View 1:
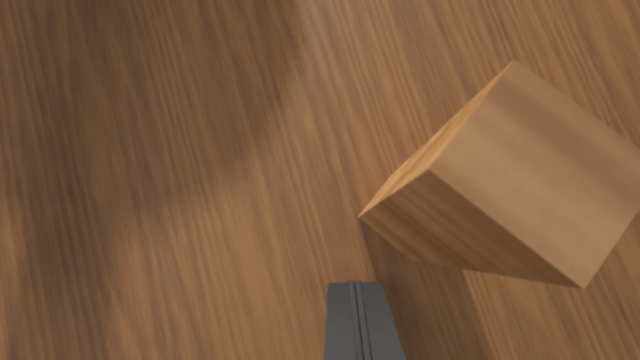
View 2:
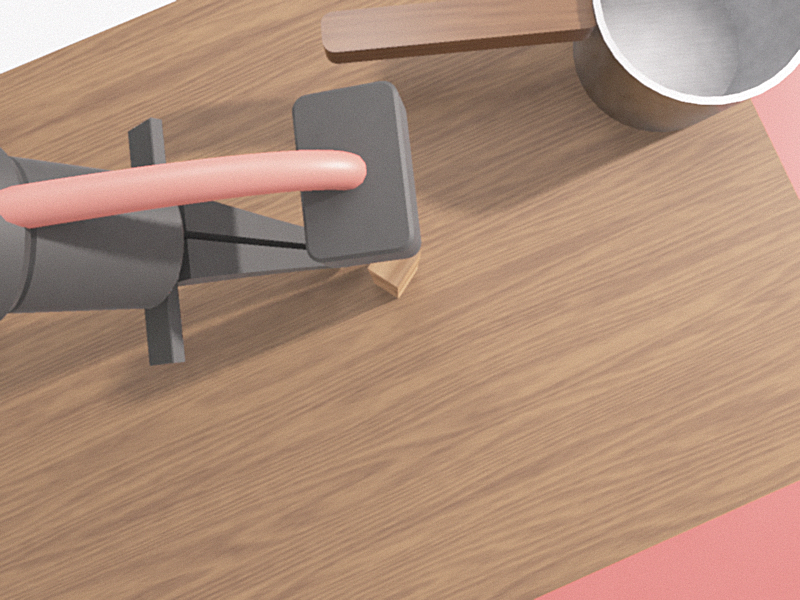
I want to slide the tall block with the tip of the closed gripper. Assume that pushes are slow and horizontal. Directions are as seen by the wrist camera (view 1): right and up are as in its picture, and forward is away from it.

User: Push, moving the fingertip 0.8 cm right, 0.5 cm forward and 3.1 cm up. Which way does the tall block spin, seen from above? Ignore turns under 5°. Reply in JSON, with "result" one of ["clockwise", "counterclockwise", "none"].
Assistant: {"result": "clockwise"}

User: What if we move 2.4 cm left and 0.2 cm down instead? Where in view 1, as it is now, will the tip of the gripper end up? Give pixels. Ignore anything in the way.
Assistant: (268, 301)

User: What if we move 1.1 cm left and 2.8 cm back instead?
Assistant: (315, 333)
